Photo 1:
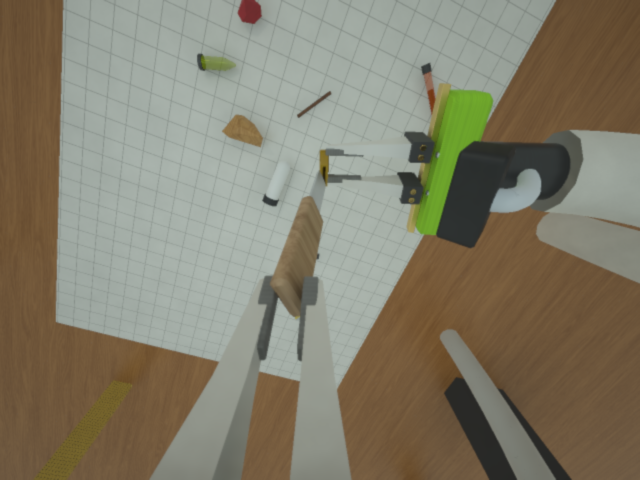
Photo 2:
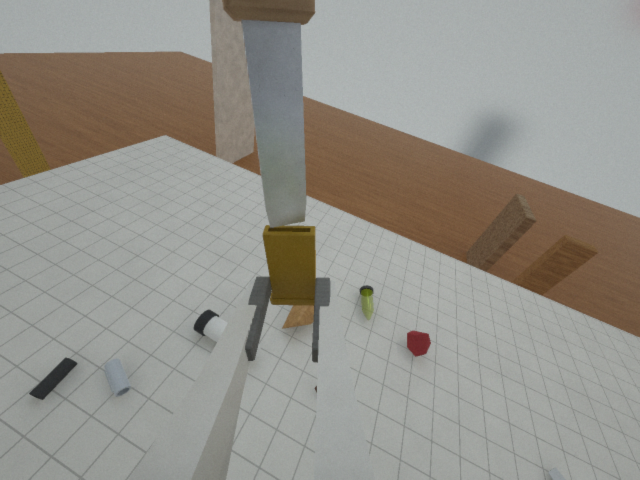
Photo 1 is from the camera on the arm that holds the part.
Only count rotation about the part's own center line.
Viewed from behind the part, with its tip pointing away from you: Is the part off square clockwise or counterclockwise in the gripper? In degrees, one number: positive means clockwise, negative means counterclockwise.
-23
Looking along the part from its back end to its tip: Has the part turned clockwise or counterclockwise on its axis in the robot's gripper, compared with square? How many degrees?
counterclockwise, 23°
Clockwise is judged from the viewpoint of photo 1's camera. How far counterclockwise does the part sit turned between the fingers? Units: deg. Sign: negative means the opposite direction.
23
